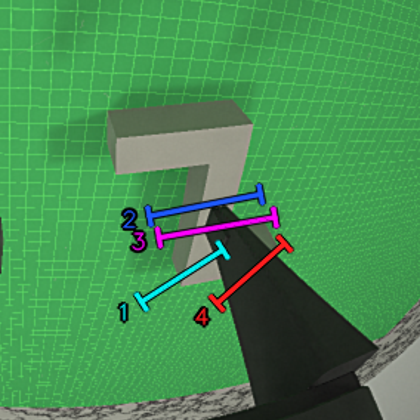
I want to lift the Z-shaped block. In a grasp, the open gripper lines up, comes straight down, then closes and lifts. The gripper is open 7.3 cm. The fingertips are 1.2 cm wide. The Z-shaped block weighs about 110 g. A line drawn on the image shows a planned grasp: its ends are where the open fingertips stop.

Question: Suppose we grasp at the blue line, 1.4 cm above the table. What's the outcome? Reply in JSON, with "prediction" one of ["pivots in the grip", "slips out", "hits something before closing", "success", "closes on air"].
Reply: {"prediction": "success"}
